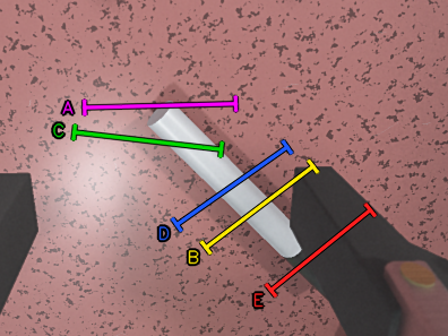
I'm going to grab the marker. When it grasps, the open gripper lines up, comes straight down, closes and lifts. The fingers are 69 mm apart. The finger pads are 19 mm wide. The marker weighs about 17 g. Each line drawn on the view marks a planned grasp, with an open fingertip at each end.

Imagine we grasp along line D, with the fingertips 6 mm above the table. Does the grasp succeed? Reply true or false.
true
